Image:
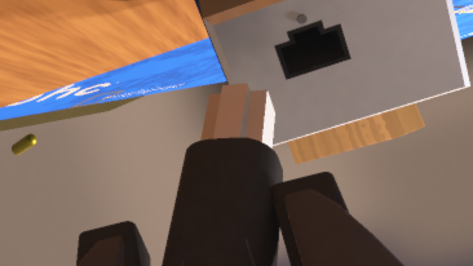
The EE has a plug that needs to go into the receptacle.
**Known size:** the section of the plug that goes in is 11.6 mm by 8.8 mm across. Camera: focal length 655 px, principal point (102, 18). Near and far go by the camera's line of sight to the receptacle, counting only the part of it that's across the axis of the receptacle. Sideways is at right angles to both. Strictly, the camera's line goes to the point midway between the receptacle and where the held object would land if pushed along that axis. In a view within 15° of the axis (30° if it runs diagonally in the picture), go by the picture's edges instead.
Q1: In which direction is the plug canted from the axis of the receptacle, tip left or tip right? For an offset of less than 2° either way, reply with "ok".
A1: right
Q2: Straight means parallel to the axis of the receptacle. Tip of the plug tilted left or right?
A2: Right
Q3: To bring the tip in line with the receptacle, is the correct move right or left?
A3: right
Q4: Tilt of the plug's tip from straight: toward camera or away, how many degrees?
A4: Toward, 8°
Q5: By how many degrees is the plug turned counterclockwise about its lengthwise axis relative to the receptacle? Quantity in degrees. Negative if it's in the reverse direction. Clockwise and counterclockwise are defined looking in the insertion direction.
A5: -3
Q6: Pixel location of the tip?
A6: (242, 102)
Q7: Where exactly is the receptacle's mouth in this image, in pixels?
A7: (312, 52)
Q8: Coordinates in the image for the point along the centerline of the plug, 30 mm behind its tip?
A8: (223, 234)
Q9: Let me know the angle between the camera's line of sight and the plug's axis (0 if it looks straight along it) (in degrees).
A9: 47°
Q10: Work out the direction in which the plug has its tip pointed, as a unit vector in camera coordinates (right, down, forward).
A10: [0.26, -0.63, 0.73]
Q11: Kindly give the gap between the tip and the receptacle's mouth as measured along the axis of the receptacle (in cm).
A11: 1.0 cm
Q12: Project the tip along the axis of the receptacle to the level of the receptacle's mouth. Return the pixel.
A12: (234, 76)
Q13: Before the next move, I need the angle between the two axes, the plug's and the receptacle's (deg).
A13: 19°
